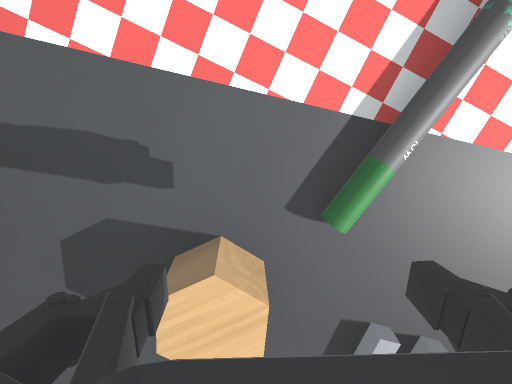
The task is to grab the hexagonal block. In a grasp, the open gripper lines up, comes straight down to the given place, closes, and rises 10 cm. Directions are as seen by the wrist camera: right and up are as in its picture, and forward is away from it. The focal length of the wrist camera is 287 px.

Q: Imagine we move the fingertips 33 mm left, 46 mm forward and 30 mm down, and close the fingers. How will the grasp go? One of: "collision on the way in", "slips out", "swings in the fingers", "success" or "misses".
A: success
